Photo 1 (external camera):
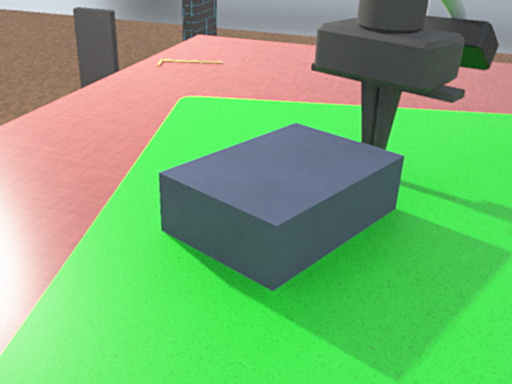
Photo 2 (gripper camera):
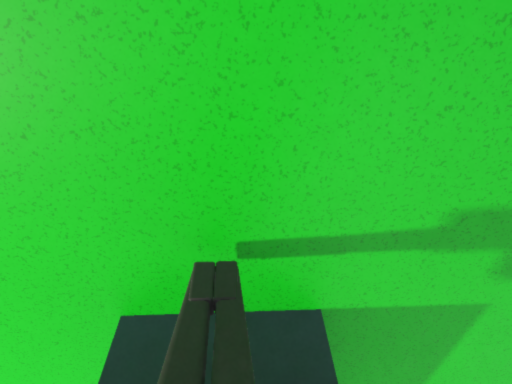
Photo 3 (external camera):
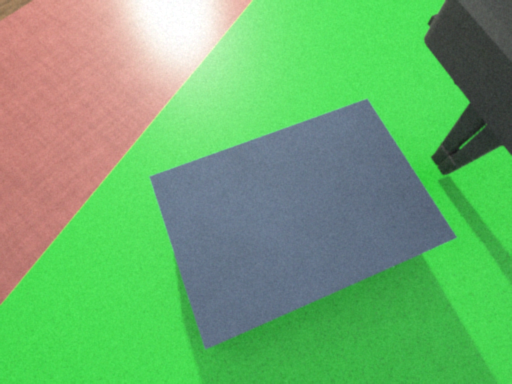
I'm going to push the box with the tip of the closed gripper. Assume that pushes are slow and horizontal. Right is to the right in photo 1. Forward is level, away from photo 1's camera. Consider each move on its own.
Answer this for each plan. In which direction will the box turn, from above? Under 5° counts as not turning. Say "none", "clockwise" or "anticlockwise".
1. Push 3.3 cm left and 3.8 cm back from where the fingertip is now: none
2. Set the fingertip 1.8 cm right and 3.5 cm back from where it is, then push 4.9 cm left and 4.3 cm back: clockwise
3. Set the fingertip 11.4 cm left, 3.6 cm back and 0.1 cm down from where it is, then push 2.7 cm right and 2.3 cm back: none
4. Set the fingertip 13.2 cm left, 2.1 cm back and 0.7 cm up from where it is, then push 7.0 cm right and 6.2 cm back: none
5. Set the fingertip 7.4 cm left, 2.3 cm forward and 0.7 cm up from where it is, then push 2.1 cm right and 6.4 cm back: clockwise
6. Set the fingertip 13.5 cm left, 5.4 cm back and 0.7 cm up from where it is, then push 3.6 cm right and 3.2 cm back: anticlockwise
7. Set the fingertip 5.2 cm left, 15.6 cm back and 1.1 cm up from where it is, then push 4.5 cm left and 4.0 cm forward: clockwise
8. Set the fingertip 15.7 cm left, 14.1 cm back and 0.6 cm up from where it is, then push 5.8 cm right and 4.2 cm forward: none
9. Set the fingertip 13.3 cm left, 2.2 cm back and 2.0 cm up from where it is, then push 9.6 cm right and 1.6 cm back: clockwise
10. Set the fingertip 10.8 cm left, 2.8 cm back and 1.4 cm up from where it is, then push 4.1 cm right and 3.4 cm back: clockwise
